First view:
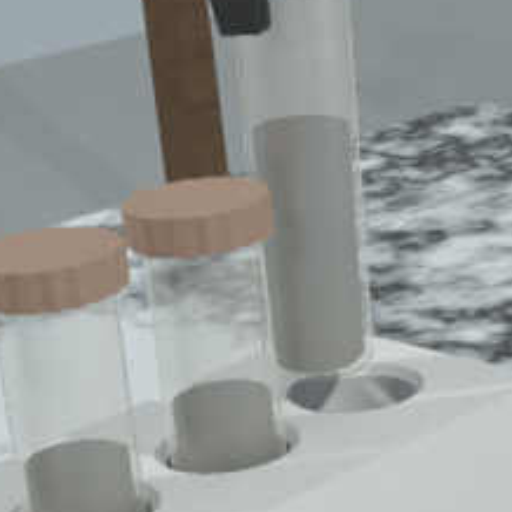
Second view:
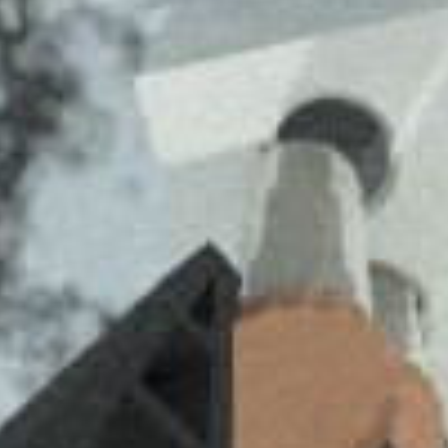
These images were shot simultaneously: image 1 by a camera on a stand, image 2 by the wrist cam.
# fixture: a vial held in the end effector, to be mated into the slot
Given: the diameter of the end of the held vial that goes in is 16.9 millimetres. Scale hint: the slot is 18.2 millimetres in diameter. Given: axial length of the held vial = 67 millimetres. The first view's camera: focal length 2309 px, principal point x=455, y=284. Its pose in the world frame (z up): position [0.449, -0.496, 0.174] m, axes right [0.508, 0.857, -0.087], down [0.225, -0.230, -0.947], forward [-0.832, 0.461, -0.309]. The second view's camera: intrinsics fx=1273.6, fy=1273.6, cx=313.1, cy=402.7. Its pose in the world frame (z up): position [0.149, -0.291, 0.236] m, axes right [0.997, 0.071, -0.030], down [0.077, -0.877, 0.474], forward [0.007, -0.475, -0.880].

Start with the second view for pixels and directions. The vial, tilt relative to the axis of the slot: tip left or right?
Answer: left
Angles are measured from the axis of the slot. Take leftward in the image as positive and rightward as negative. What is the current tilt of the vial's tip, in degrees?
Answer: 2°
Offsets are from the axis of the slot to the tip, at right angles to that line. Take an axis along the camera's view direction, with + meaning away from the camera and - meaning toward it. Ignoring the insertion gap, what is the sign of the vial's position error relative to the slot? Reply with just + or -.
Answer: +
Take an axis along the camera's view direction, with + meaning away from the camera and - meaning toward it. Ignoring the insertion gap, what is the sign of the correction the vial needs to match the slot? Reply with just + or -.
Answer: -
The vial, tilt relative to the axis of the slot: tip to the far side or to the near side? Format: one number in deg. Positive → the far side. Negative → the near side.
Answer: 1
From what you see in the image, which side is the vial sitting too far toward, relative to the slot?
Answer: The left
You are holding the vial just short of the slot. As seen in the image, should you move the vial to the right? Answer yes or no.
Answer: Yes
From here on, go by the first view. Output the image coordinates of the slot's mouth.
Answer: x=355, y=387
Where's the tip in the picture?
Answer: x=319, y=362
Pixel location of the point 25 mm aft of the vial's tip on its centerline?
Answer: x=306, y=206
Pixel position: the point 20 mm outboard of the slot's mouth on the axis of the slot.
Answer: x=342, y=263
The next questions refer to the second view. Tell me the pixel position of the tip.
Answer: x=303, y=194
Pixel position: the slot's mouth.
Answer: x=329, y=161
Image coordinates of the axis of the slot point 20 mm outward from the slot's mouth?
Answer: x=326, y=206
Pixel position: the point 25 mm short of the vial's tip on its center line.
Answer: x=301, y=253
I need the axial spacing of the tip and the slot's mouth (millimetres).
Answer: 4
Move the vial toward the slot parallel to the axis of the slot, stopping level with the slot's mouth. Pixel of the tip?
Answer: x=304, y=185
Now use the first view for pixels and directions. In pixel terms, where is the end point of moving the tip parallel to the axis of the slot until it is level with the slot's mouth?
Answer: x=322, y=388
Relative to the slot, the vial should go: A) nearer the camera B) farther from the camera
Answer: A
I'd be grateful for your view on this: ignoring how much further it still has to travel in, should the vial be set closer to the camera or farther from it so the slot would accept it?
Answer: closer
